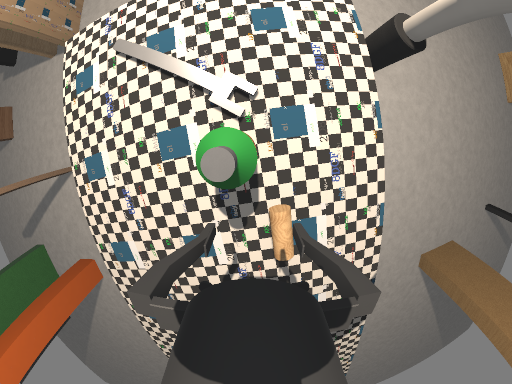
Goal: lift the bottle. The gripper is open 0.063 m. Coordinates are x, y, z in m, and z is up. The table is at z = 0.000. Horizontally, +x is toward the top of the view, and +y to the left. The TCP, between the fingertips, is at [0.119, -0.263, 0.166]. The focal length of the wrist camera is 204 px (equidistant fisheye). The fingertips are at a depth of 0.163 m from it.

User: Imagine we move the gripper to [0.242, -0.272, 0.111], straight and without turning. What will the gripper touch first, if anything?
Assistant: The bottle

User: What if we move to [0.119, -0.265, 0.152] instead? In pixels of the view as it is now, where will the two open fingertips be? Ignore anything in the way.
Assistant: [221, 221] and [292, 221]

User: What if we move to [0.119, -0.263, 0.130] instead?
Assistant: [222, 212] and [286, 212]

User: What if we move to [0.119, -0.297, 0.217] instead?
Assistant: [259, 265] and [357, 259]

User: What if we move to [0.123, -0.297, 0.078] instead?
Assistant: [256, 193] and [307, 193]
